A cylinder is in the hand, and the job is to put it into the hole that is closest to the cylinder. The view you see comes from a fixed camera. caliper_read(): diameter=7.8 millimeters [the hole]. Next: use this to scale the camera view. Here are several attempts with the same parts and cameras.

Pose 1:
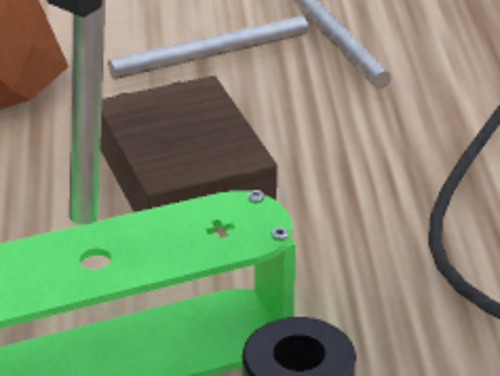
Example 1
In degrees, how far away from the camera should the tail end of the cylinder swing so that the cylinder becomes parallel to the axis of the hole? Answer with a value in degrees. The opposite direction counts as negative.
-0.1
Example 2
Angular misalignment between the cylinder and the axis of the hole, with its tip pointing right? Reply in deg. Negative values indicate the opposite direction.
-5.1
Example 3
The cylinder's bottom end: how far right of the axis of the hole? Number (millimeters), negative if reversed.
-2
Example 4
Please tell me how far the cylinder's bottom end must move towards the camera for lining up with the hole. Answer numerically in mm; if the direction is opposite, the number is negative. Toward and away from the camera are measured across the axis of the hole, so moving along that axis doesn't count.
+2

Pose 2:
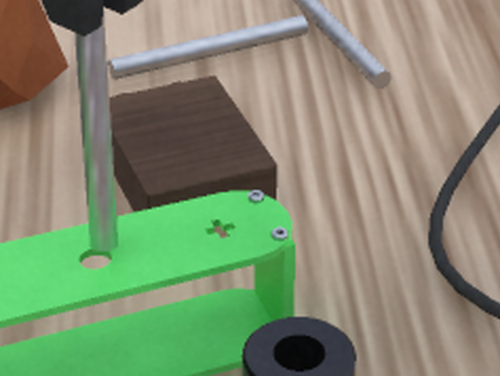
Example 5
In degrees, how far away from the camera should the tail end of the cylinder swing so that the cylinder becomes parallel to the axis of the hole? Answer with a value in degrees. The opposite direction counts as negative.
-7.4
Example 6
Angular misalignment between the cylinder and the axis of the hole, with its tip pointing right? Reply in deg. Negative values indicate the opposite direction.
-0.4
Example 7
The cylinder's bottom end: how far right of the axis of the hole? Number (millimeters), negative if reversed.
+2
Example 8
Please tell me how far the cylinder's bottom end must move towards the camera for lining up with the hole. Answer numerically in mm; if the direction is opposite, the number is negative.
+3

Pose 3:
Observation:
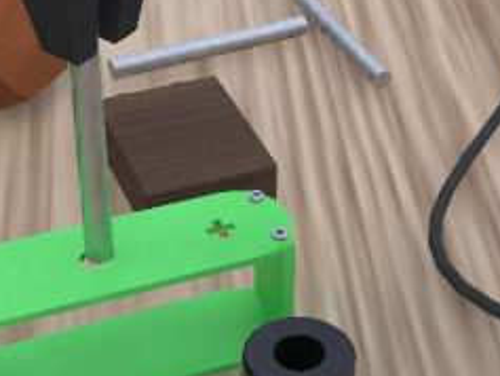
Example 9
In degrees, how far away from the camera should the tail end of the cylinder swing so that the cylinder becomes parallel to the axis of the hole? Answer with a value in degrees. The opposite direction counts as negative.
0.0
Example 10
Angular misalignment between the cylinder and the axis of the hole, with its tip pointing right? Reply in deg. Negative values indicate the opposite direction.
0.0
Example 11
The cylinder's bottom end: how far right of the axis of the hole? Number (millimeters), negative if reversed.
+1
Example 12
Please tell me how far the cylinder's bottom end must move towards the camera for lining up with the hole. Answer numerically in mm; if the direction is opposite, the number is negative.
+1

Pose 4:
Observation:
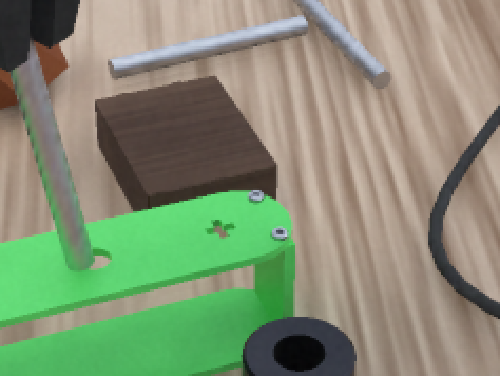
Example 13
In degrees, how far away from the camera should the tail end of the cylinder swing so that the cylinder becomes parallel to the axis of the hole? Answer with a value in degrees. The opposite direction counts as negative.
-2.4
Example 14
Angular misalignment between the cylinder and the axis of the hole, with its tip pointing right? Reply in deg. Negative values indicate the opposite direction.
+8.8
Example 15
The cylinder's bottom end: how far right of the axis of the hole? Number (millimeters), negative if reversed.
-3
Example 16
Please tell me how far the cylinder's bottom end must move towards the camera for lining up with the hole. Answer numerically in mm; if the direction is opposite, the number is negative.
-3

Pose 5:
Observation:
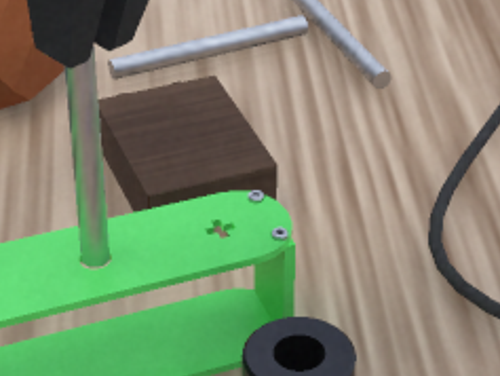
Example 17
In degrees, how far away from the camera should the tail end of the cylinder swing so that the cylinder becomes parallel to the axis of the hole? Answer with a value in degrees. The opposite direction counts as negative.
+0.1
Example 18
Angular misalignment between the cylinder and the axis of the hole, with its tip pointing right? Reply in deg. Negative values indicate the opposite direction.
+0.1
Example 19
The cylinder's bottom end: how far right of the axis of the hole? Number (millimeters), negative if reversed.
0
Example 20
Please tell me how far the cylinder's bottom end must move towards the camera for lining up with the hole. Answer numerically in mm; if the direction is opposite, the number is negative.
0

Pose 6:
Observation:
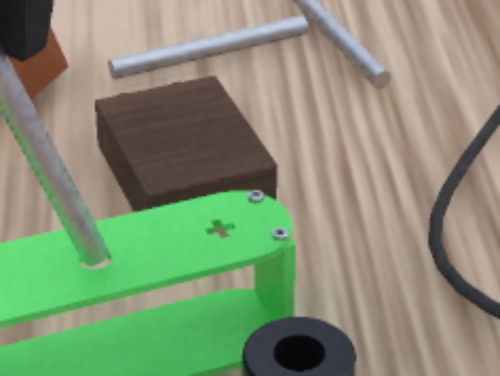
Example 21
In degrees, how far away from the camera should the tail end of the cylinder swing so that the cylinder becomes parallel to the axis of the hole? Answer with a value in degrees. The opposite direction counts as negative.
+1.6
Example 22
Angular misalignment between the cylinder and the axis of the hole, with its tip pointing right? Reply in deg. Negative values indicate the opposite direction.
+18.0
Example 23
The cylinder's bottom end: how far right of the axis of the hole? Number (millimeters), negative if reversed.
0
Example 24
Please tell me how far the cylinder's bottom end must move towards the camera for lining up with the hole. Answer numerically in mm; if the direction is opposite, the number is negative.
-2

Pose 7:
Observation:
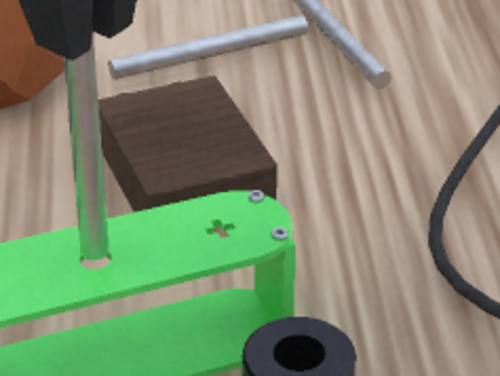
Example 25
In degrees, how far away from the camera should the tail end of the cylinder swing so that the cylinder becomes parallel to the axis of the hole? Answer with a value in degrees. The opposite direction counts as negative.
0.0
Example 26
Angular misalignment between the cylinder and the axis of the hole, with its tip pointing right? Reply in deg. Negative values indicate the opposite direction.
0.0
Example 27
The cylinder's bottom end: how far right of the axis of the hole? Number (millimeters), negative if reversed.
0
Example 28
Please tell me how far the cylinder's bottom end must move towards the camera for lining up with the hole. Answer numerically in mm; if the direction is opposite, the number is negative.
0
